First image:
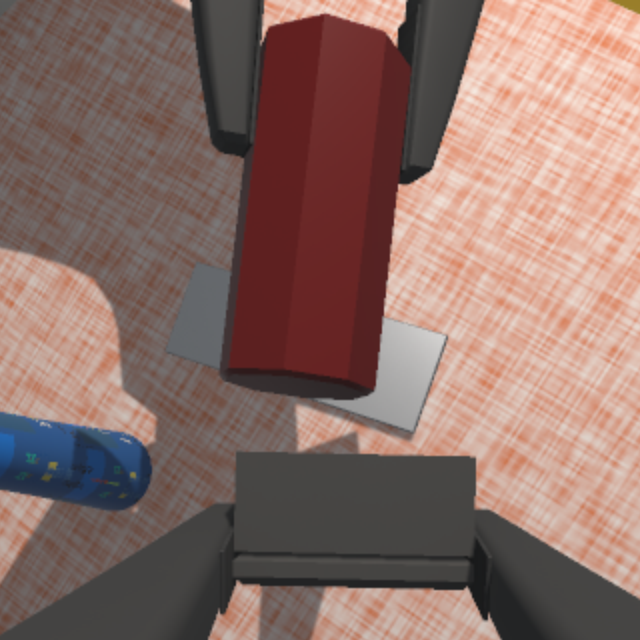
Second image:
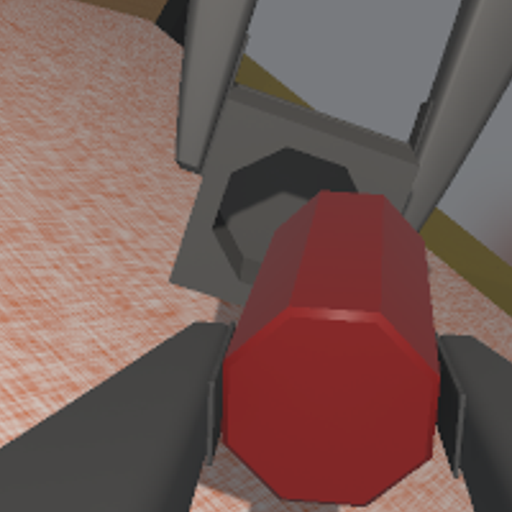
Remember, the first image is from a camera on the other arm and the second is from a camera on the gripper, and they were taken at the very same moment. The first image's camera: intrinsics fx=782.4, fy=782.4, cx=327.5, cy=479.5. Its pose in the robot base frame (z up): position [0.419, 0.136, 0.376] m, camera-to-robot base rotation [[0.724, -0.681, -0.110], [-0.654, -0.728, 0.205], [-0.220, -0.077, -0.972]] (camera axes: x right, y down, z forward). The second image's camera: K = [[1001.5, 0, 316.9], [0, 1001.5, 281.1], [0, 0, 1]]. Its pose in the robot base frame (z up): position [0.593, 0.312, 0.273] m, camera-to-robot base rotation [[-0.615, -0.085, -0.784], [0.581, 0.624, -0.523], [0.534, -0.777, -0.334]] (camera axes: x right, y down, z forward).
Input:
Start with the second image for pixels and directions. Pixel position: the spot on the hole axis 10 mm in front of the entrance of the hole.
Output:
[291, 238]
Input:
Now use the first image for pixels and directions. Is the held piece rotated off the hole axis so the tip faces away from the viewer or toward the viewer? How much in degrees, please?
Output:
0°
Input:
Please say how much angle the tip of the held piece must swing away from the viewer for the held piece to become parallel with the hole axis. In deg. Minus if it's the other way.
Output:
0
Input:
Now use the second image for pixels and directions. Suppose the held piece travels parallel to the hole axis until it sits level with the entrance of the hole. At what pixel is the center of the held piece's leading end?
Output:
[344, 241]
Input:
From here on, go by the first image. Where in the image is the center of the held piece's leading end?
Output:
[295, 388]
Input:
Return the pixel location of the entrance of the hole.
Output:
[352, 459]
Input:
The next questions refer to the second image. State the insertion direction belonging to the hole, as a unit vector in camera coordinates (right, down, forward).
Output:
[-0.02, -0.35, 0.94]
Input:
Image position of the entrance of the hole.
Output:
[291, 225]
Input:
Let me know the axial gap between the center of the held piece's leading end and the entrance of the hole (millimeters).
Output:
16.2 mm
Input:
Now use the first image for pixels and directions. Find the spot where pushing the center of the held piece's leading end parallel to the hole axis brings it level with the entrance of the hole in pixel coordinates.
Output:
[293, 457]
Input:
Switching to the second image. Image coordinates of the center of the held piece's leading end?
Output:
[347, 263]
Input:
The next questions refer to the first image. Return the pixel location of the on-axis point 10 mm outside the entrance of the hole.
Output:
[353, 416]
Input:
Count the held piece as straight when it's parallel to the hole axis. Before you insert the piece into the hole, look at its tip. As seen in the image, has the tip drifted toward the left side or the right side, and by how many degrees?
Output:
The left side, 5 degrees
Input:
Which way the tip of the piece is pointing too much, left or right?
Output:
It points too much to the left.
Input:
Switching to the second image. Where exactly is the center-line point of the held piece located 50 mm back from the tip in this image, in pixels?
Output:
[336, 346]
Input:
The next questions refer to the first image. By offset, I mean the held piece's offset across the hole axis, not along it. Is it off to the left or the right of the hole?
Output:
left
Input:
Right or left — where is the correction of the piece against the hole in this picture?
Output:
Right
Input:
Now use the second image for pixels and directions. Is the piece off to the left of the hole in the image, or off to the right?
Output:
It's off to the right.
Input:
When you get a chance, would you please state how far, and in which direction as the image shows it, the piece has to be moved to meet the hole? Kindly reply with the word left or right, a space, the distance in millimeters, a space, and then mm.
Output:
left 12.7 mm
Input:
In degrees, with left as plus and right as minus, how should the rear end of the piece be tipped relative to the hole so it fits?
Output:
-5°
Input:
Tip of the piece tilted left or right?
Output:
Right
